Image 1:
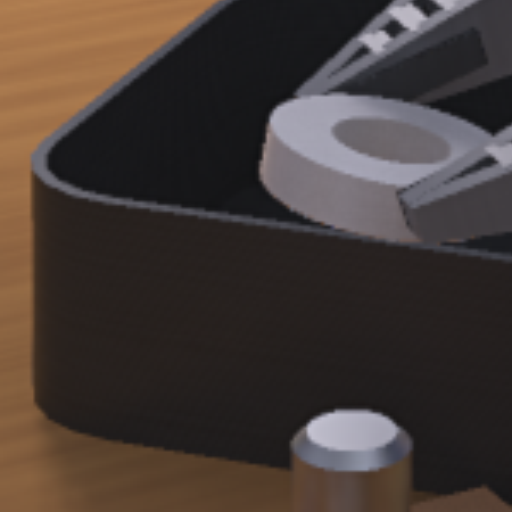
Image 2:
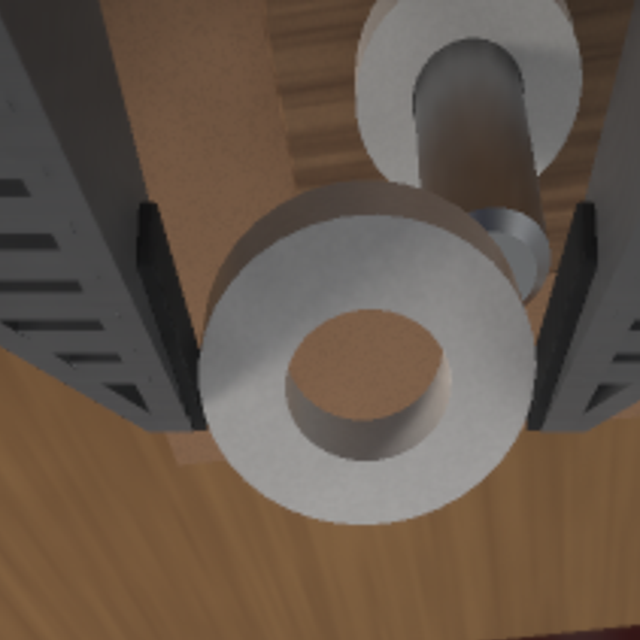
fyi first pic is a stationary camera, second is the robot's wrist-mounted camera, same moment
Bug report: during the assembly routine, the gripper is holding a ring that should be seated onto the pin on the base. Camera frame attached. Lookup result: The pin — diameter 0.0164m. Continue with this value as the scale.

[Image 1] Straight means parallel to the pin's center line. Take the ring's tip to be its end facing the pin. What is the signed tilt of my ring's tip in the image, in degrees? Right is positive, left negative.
-10°
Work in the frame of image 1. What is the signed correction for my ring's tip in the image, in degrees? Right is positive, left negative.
10°
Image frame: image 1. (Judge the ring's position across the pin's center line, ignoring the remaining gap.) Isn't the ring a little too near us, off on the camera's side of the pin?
No
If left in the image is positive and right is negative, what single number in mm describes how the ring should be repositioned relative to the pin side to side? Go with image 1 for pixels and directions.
+4 mm
